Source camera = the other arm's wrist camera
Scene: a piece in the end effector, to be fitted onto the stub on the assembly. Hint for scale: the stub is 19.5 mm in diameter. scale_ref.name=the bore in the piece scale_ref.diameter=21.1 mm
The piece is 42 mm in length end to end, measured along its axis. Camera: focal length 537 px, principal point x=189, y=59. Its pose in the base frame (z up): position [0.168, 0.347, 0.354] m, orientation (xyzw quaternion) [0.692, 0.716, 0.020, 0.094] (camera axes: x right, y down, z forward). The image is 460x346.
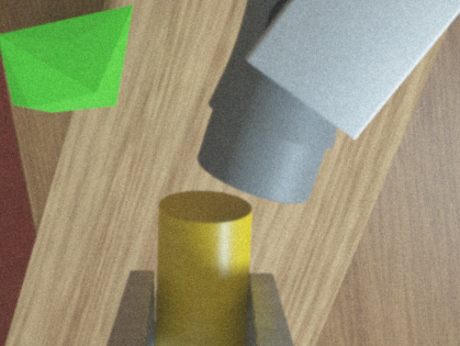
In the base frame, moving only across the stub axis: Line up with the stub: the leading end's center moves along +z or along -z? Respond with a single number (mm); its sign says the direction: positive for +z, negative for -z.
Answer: -2

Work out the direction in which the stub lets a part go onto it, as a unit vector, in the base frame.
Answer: [1.00, 0.00, 0.08]

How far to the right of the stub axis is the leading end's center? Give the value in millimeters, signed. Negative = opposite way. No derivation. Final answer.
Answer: +9

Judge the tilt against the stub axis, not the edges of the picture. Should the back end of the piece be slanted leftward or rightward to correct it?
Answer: It should be slanted leftward.

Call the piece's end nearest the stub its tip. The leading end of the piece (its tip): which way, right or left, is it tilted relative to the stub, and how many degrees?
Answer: Left, 16°

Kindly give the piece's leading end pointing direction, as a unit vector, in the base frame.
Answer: [0.96, -0.27, 0.08]

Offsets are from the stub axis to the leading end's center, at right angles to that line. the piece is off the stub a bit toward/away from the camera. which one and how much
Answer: toward, 3 mm

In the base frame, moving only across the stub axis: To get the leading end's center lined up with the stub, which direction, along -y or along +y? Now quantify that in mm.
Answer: -y, 9 mm

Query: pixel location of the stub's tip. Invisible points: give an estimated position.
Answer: x=205, y=205

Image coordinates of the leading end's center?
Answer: x=252, y=177

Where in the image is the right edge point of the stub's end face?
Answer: x=252, y=208

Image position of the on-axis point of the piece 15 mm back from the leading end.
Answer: x=275, y=107

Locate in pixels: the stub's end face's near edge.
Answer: x=202, y=223

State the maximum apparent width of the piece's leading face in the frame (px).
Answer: 119 px

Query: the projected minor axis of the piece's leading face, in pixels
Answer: 32 px

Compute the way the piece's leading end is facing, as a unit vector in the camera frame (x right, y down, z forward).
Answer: [-0.30, 0.95, 0.10]

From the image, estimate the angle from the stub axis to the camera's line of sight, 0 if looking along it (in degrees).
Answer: 70°

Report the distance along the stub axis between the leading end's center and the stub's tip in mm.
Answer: 7 mm

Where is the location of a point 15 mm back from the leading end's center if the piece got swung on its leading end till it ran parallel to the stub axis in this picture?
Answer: x=255, y=103

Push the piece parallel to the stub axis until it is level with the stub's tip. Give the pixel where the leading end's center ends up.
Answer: x=250, y=212
